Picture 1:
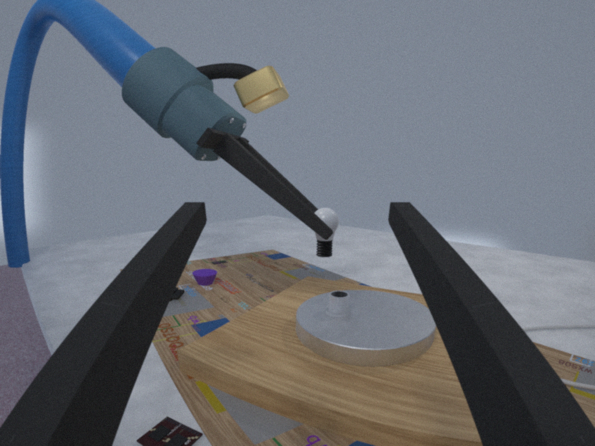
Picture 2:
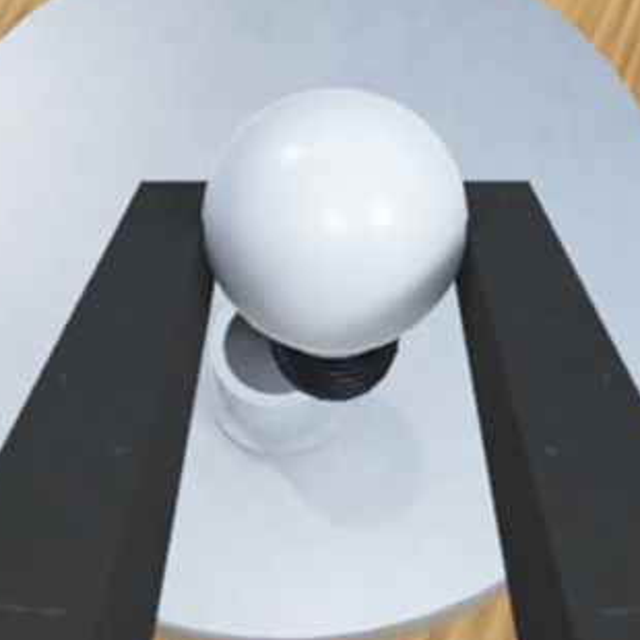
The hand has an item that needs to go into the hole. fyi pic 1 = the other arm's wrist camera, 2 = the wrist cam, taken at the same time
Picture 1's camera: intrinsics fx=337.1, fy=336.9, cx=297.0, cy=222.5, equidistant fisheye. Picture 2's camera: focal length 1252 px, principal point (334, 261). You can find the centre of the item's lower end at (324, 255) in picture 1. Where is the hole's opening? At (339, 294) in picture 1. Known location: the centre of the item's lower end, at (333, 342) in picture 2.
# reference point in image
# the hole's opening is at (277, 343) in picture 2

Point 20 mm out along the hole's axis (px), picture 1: (340, 272)
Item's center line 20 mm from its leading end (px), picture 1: (324, 232)
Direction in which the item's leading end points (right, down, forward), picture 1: [-0.01, 0.99, 0.16]
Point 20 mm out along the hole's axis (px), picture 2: (270, 285)
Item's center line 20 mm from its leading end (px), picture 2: (334, 263)
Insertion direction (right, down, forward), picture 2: [0.00, 0.42, 0.91]
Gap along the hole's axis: 37.1 mm
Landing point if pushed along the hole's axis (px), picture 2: (334, 443)
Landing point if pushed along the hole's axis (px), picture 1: (322, 296)
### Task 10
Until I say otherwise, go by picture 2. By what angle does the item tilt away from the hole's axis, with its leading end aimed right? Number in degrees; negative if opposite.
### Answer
0
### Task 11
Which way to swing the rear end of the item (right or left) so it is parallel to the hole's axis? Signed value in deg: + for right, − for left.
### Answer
0
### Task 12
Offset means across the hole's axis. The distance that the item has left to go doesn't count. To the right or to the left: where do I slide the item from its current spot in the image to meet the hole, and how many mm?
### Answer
To the left, 6.9 mm
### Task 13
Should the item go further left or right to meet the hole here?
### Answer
left
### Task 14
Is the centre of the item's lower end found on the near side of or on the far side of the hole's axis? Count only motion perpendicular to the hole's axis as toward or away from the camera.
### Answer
Near side
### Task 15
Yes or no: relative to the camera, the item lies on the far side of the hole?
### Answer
No
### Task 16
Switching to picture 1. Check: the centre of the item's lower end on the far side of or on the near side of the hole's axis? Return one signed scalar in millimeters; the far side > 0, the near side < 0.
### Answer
-7.3
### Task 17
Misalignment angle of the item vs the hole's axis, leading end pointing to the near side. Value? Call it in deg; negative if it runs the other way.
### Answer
0
